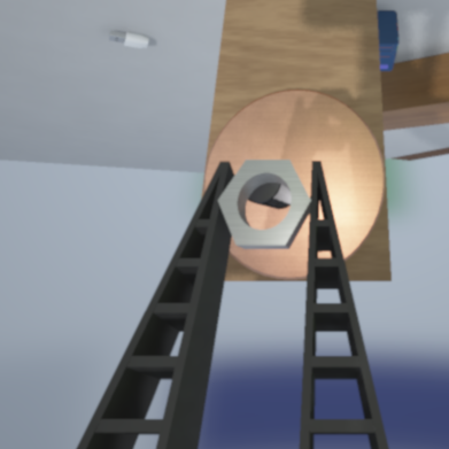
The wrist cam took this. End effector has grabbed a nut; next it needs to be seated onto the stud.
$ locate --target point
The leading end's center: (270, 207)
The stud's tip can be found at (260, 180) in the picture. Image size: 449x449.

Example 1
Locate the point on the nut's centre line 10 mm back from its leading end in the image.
(264, 200)

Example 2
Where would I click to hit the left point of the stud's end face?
(239, 180)

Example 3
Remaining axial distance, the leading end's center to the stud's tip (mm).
Unclear from nearly end-on: about 0 to 10 mm. A side view would settle it.

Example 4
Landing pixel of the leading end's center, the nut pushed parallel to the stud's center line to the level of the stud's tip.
(272, 208)

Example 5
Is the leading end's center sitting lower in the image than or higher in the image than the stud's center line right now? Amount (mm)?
7.0 mm lower

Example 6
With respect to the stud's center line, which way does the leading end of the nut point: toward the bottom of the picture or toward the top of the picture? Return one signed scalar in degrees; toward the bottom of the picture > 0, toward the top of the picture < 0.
7
